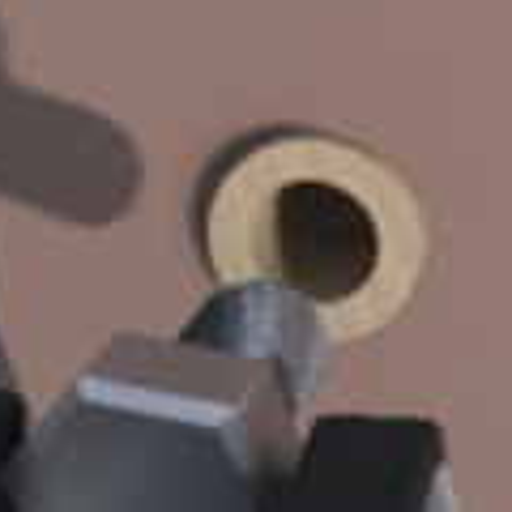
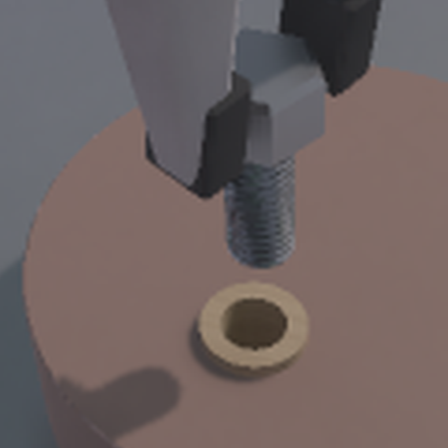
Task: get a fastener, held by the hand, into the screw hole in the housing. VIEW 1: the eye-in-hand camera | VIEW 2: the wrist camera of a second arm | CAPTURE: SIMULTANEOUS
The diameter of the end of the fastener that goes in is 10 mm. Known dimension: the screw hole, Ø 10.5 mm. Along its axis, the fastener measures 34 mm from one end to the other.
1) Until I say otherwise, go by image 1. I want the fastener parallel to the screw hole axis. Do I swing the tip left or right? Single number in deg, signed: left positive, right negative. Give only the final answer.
0

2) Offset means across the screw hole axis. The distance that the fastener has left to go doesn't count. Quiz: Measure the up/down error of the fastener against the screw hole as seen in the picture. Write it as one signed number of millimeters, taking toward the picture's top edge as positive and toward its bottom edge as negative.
-2 mm

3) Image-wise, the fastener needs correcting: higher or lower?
Higher

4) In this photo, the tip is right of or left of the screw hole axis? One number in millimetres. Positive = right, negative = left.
0
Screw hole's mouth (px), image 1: (313, 242)
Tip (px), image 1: (263, 340)
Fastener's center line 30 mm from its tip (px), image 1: (156, 495)
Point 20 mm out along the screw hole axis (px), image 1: (262, 318)
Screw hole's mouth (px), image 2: (253, 323)
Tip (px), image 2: (261, 245)
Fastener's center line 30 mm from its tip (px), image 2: (256, 88)
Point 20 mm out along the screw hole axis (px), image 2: (251, 236)
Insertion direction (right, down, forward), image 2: [0.13, 0.74, 0.66]
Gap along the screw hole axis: 19 mm
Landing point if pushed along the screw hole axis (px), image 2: (262, 329)
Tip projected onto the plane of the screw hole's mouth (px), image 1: (313, 265)
